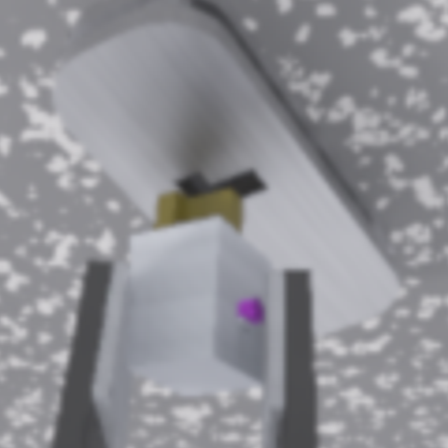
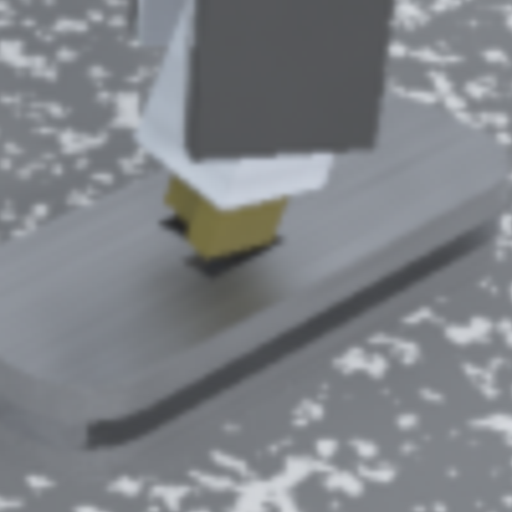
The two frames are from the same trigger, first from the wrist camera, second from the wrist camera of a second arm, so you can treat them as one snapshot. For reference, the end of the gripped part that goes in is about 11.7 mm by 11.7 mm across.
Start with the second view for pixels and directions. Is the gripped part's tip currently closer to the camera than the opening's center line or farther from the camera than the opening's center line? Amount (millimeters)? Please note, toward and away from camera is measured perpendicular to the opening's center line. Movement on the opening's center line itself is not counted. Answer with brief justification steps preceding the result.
The second view: tip at [206, 225], opening at [211, 236]
The first view: tip at [206, 201], opening at [227, 192]
Let g be the gap along the axis, d the offset away from the second view's camera, and s the offset to the right in the second view
s ≈ -0.7 mm
In the second view it looks 1.3 mm out along the axis: 0.84 g + 0.54 d = 1.3
In the first view it looks -3.4 mm across the axis (right is positive): 0.96 d - 0.28 s = -3.4
Solving: g = 4.0 mm, d = -3.7 mm
So: closer, 3.7 mm
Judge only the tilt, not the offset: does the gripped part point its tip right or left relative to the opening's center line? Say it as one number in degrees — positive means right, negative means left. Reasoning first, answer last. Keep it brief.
Tip at [206, 225]
10 mm back along its center line: [231, 154]
If it were straight, that would be at [211, 153]
The difference has a component of 20.4 px right
At about 8.5 px/mm, that's 20.4 / 8.5 = 2.4 mm
Its tail end leans asin(2.4 / 10) = 14° that way, so its tip points left
So: -14
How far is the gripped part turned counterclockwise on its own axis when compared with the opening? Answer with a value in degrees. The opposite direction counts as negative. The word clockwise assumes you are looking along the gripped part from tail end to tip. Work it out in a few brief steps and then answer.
Across its tip, its midline runs from [176, 200] to [237, 250]
Matched to the opening, that would run from [175, 200] to [238, 250]
So it's rolled about 2° clockwise
So: -2
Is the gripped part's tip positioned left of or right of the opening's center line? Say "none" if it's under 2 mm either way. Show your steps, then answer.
Tip at [206, 225], opening at [211, 236]
Gap along the axis ≈ 3.9 mm
Pushed straight in, it lands at [204, 252]
Its miss has a component of 5.6 px left
Scale that way ≈ 8.24 px/mm
Offset = 5.6 / 8.24 = 0.7 mm
So: none
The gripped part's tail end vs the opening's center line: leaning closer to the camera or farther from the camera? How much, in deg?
farther, 3°
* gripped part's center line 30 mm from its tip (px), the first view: [197, 375]
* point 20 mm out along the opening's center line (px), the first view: [225, 285]
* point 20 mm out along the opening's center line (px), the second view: [221, 93]
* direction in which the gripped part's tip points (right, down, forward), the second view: [-0.29, 0.85, 0.44]
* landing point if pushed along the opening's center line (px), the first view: [206, 185]
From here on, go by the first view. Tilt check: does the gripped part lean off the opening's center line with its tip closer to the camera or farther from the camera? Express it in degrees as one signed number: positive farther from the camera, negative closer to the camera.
-14
